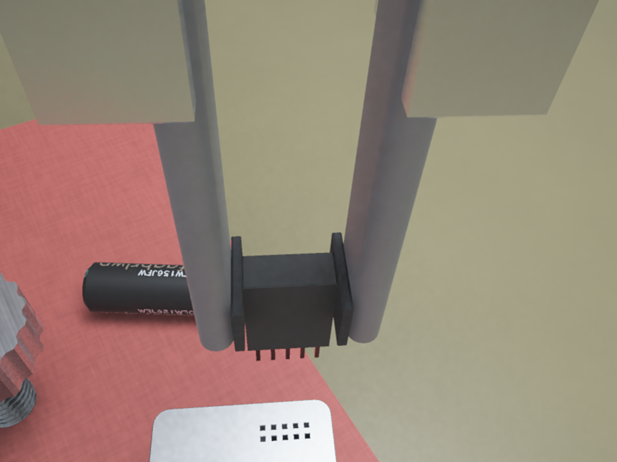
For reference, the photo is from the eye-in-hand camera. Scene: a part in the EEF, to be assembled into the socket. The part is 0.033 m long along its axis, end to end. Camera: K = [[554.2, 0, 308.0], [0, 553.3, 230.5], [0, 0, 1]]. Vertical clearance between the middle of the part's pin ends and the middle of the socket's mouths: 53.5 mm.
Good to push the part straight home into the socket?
Yes. It's lined up and straight, so guide it straight in.
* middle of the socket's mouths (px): (284, 431)
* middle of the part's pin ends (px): (287, 350)
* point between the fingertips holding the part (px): (288, 309)
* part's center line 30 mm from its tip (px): (288, 279)
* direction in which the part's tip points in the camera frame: [-0.04, 0.65, 0.76]
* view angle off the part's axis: 28°
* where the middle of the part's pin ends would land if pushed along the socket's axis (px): (285, 431)
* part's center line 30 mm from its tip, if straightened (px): (288, 279)
